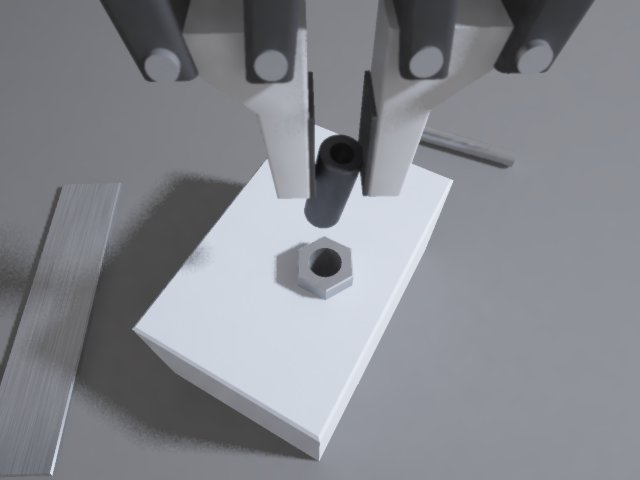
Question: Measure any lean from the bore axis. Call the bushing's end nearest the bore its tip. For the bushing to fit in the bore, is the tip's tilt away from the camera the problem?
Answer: Yes
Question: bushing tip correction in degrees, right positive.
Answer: 8
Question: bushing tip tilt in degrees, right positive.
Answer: -8
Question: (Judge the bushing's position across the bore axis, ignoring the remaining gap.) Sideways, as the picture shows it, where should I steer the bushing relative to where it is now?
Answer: Further right
